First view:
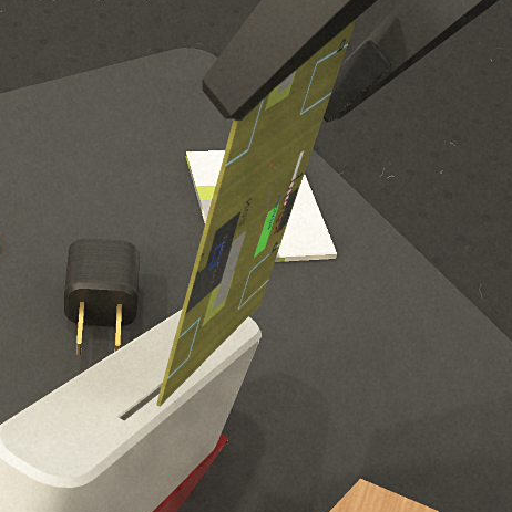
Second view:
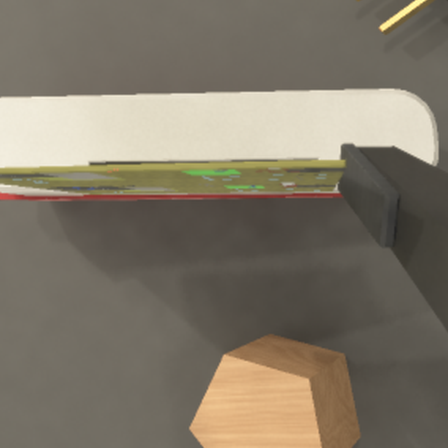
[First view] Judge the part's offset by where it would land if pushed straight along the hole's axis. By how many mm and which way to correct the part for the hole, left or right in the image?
6.6 mm left
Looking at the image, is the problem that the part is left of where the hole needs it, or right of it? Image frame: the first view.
It's right of it.
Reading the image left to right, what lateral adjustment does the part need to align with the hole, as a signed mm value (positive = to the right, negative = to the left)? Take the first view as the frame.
-6.6 mm
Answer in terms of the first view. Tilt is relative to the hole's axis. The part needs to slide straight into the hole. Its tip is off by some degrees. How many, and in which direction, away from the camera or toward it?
10 degrees, away from the camera.
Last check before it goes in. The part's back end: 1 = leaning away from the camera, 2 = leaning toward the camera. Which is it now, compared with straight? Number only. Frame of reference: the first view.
2
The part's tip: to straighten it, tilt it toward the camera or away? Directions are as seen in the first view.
Toward, by 10°.
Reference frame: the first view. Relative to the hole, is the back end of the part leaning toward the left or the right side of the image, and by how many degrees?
Toward the left side, 3 degrees
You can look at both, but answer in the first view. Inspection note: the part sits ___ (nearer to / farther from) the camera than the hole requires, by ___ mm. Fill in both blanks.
Nearer to, 1.7 mm
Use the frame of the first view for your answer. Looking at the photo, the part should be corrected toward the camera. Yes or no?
No
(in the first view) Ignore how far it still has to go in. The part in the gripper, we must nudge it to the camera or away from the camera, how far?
Away from the camera, 1.7 mm.
